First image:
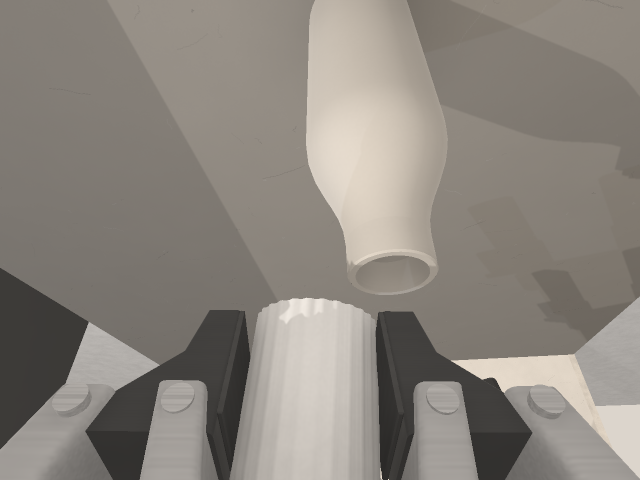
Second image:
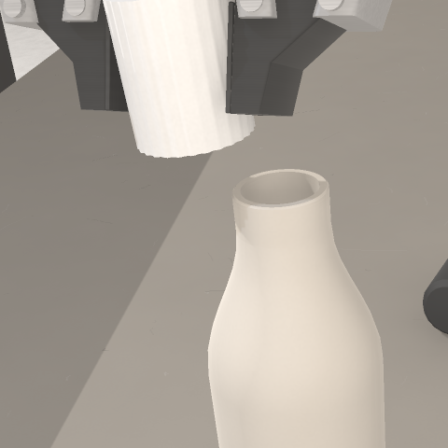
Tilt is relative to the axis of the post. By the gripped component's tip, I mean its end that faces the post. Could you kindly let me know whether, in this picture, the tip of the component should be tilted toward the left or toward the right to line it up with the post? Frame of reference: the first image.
The tip should be tilted toward the left.
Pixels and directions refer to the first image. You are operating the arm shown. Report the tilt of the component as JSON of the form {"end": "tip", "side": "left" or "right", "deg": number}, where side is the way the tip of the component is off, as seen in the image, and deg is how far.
{"end": "tip", "side": "right", "deg": 3.9}
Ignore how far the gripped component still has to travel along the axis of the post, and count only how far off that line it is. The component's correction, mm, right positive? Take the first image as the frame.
17.5 mm
